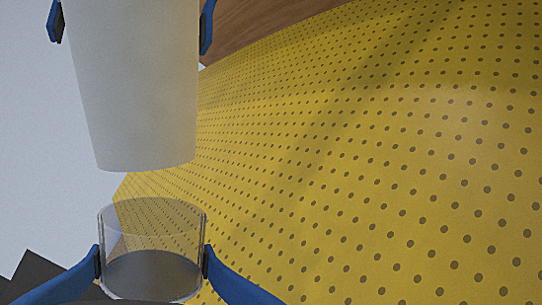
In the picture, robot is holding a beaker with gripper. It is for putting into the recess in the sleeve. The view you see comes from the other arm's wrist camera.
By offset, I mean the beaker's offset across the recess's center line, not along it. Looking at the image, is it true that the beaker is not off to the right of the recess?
Yes

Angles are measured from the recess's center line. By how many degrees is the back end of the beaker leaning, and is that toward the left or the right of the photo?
6.0°, toward the left.

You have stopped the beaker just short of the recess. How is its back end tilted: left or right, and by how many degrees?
Left, 6.0°

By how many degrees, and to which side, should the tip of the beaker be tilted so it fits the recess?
6.0° to the left

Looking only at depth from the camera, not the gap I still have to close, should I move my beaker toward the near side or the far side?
Toward the near side.
